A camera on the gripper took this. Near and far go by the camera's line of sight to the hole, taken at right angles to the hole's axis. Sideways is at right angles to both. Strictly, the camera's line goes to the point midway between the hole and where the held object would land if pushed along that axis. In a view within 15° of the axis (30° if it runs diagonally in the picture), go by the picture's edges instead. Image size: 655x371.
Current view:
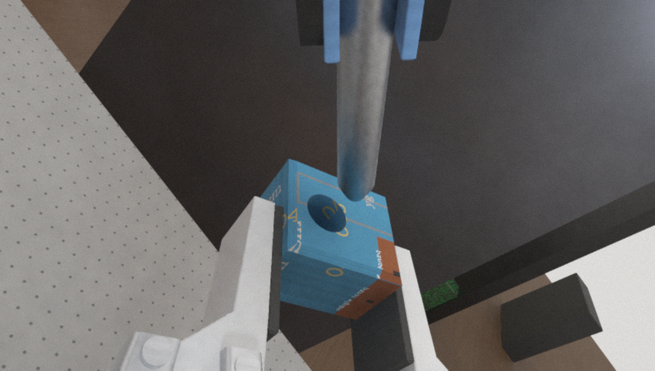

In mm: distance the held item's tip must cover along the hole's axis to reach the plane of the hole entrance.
9.4 mm
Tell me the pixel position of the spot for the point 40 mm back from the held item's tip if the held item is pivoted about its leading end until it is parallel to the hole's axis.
(482, 59)
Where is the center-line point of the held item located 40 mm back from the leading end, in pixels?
(363, 53)
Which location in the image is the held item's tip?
(355, 192)
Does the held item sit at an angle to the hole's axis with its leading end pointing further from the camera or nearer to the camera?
further
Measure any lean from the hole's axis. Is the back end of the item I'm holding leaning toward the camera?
Yes.
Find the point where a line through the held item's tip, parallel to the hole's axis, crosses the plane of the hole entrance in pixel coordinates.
(333, 215)
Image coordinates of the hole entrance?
(327, 212)
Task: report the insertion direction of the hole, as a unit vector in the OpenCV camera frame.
[-0.53, 0.60, 0.60]
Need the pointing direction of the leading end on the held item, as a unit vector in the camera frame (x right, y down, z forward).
[0.02, 0.56, 0.83]
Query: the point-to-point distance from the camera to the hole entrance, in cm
10.6 cm
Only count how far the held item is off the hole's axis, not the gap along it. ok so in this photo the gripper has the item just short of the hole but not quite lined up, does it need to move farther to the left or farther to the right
farther to the left
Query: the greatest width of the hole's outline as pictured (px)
46 px
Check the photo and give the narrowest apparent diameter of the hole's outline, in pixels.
29 px
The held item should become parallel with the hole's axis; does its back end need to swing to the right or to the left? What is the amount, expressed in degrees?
right, 21°
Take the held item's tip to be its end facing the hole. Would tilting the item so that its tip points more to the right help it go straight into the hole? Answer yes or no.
no
